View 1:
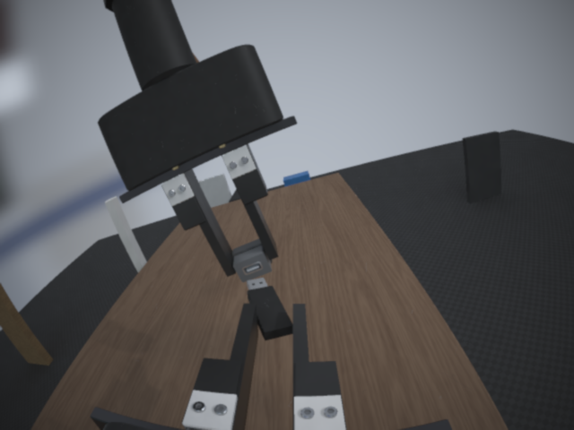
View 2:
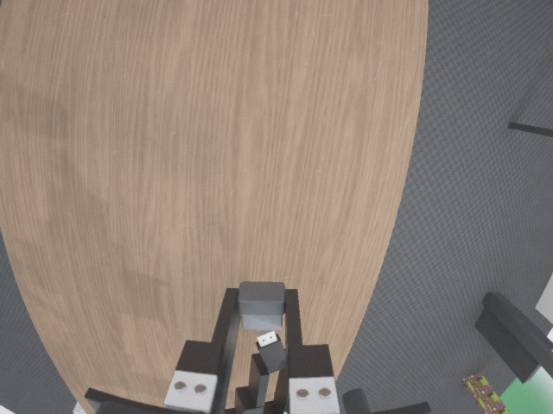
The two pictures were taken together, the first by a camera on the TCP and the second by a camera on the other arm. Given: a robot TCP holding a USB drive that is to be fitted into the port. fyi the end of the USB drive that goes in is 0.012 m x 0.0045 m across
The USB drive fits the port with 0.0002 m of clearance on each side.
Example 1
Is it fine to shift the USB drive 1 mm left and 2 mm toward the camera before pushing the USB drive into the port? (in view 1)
Not yet. Tilt the USB drive's rear end 13° left and 3° toward the camera, pivoting on its tip. Twist it 21° counterclockwise, as seen from its rear end. Then make that move, and push it straight in.
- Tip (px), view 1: (255, 281)
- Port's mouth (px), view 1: (252, 268)
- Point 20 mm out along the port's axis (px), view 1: (253, 283)
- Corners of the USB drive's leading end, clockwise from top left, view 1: (246, 280), (263, 277), (263, 282), (247, 285)
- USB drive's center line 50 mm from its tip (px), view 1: (278, 332)
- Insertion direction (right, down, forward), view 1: [-0.13, -0.34, 0.93]
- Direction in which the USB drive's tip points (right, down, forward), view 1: [-0.34, -0.38, 0.86]
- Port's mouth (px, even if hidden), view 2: (262, 320)
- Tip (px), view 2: (264, 331)
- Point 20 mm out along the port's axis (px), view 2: (263, 341)
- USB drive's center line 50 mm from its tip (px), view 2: (278, 366)
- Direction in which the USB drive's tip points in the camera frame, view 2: [-0.18, -0.86, -0.47]
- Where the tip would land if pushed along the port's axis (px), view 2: (263, 317)
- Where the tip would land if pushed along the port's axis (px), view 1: (254, 271)
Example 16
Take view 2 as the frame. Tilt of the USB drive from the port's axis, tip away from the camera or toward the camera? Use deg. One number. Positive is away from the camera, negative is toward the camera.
-7
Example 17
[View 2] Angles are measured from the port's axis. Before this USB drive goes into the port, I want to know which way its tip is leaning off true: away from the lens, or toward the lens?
Toward the lens
